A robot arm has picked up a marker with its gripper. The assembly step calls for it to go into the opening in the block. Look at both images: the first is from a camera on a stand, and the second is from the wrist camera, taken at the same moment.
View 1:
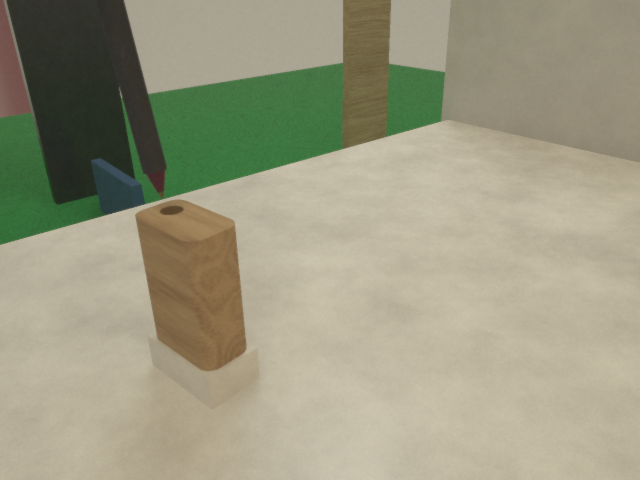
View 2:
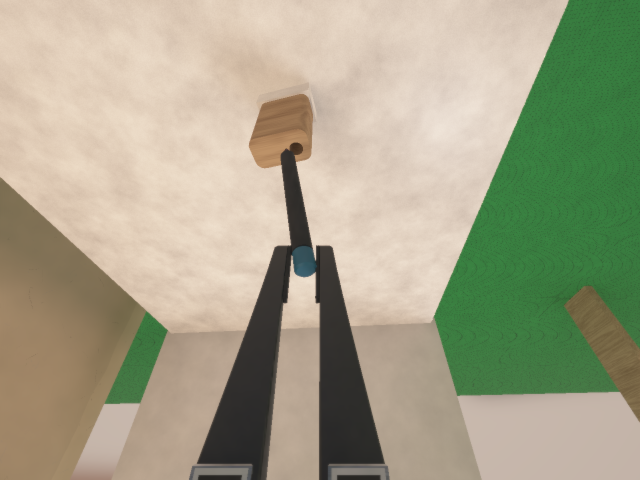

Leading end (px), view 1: x=162, y=198
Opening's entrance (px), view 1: x=171, y=210
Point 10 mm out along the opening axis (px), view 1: x=168, y=191
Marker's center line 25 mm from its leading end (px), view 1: x=148, y=145
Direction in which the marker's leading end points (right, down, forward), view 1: [0.16, 0.93, 0.35]
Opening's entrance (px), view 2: x=296, y=148
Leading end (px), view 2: x=286, y=148
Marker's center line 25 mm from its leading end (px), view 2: x=288, y=164
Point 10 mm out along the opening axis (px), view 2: x=295, y=155
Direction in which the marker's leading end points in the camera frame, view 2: [-0.16, -0.69, 0.71]
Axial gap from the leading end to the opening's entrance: 10 mm
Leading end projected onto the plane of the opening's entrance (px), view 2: x=287, y=142
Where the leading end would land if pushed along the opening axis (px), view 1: x=165, y=217

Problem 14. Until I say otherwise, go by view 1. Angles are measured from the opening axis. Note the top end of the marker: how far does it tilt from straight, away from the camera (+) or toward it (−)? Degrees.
8°

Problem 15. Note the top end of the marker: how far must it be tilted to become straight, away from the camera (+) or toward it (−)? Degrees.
-8°

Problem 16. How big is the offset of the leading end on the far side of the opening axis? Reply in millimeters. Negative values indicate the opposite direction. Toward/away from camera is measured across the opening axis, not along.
-8

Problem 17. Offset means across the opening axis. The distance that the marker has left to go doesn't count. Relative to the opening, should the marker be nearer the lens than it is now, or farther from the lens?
Farther

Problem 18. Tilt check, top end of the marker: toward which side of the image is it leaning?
Left

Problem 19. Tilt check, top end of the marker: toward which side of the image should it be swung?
Right
